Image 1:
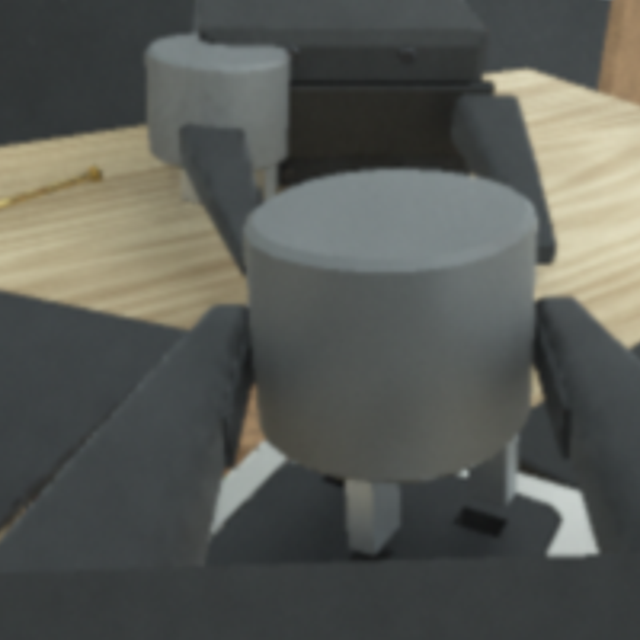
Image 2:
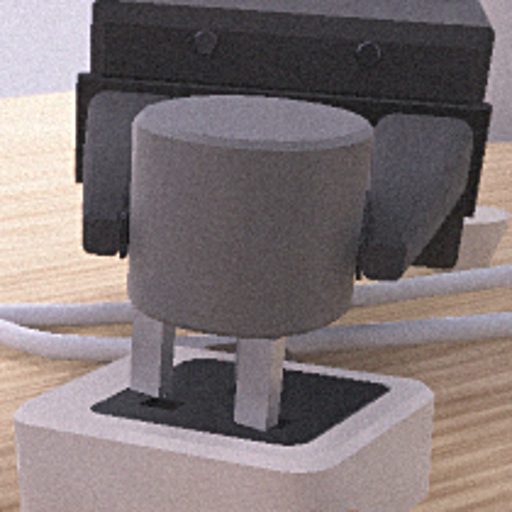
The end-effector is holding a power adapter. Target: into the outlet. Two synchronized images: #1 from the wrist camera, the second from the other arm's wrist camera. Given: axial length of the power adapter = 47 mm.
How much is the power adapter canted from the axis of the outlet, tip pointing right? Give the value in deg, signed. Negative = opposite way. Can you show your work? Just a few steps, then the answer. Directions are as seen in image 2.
Tip at [231, 394]
30 mm back along its center line: [246, 223]
If it were straight, that would be at [229, 220]
The difference has a component of 16.2 px right
At about 5.99 px/mm, that's 16.2 / 5.99 = 2.7 mm
Its tail end leans asin(2.7 / 30) = 5° that way, so its tip points left
Answer: -5
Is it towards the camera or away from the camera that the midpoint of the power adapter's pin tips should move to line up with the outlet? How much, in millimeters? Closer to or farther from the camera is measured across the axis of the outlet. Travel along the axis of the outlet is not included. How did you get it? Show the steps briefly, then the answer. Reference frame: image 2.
Image 2: tip at [231, 394], outlet at [241, 397]
Image 1: tip at [398, 511], outlet at [387, 534]
Let g be the gap along the axis, d the offset away from image 2's camera, and s the offset to the right in image 2
s ≈ -1.8 mm
In image 2 it looks 0.7 mm out along the axis: 0.95 g + 0.3 d = 0.7
In image 1 it looks 3.3 mm out along the axis: 0.79 g - 0.61 d - 0.1 s = 3.3
Solving: g = 1.7 mm, d = -3.0 mm
Answer: away, 3.0 mm
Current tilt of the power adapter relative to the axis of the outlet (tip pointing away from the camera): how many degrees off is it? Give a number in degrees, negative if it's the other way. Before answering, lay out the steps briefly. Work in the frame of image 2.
If it were straight, the power adapter would be seen about 73° from end-on
It's seen about 69° from end-on
Its tail end leans 73 - 69 = 4° towards the camera, so its tip points away from the camera
Answer: 4
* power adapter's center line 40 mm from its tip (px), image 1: [392, 258]
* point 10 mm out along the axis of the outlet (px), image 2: [241, 343]
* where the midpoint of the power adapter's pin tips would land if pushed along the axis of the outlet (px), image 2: [231, 403]
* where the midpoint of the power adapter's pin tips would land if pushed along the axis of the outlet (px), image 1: [397, 521]
